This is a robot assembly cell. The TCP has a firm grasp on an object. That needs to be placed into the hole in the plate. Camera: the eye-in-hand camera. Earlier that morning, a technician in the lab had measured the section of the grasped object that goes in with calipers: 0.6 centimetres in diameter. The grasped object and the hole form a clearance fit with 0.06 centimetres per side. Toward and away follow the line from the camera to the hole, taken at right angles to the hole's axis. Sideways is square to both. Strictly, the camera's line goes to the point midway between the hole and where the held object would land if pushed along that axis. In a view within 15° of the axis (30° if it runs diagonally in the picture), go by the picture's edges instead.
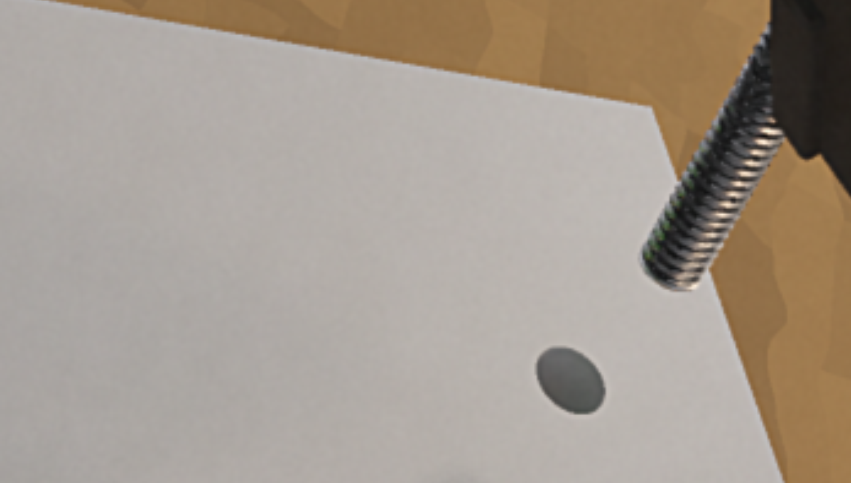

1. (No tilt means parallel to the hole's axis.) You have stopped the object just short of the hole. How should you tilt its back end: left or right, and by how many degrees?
Right, 10°
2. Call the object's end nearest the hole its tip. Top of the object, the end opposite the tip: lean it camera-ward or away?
Camera-ward
